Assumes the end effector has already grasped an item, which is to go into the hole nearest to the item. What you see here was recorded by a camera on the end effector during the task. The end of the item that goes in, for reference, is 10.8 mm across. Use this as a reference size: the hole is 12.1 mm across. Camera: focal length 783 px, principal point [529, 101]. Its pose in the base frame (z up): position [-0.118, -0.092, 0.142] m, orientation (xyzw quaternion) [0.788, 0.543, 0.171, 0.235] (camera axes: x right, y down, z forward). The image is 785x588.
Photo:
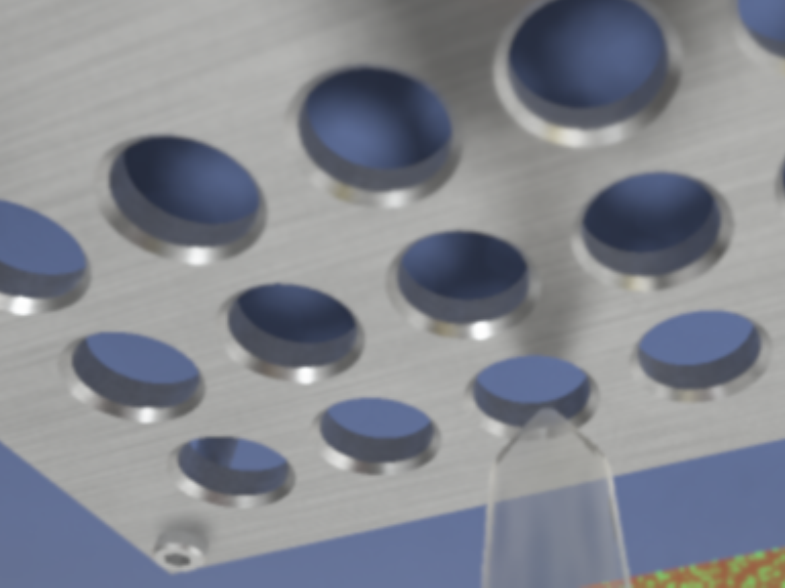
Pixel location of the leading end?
[547, 420]

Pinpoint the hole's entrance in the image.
[531, 400]

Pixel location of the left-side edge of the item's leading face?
[534, 421]

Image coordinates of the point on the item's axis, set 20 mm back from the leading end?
[554, 573]

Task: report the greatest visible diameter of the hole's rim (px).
119 px

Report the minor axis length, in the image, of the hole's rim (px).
74 px

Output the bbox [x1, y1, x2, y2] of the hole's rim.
[471, 361, 591, 435]

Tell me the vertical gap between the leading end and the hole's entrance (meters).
0.002 m

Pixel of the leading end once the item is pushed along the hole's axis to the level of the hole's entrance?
[546, 405]

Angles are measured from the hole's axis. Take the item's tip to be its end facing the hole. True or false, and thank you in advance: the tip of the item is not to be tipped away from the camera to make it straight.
True

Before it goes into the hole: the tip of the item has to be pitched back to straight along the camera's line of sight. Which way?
Toward the lens

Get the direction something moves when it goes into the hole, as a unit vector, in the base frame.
[0.00, 0.00, -1.00]

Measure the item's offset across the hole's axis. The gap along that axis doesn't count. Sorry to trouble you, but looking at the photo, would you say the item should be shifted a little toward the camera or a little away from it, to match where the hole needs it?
toward

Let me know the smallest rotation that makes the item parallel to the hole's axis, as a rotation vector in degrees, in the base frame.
[8, 23, 0]

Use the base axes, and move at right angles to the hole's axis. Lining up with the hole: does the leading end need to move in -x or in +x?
-x

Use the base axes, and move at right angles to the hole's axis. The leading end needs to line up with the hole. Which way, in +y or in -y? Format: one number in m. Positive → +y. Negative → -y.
-0.001

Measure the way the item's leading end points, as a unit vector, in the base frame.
[0.39, -0.14, -0.91]

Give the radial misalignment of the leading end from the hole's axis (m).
0.002 m
